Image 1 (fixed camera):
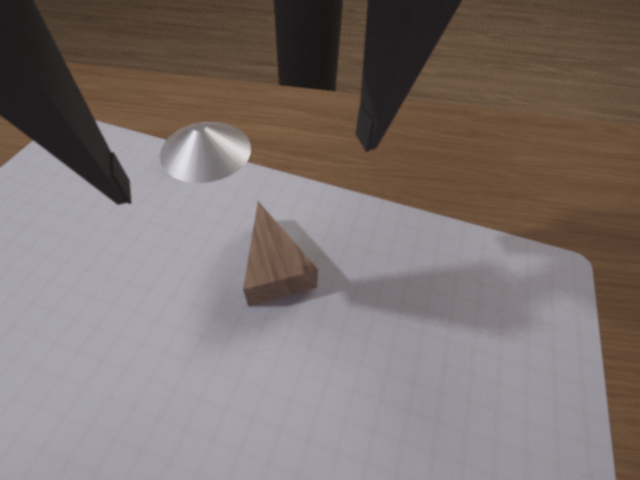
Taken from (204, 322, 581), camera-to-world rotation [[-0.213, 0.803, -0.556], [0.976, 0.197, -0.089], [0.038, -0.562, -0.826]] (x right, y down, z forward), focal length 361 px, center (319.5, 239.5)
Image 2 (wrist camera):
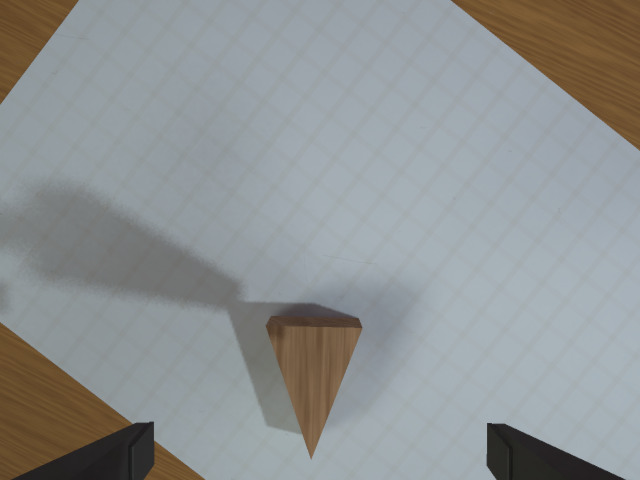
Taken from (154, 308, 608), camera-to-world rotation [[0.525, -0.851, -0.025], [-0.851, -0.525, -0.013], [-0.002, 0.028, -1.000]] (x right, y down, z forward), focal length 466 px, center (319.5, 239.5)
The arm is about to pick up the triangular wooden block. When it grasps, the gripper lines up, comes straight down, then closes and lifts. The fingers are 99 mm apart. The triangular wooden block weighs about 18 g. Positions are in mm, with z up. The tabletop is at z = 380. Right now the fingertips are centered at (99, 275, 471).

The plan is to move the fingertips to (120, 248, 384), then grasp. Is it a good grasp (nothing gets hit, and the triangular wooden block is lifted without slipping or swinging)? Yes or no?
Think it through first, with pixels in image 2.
Open fingertips: (288, 352) and (493, 352)
Their height above the table: 4 mm
Way in: a finger hits the triangular wooden block at (283, 377).
Answer: No

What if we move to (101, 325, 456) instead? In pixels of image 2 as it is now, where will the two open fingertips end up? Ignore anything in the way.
(43, 337) and (344, 338)

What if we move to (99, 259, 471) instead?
(199, 470) and (531, 471)

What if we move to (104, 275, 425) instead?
(202, 378) and (452, 379)

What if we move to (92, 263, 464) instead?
(183, 471) and (501, 472)

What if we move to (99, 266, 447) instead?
(200, 424) and (483, 425)

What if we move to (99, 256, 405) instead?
(243, 395) and (469, 396)
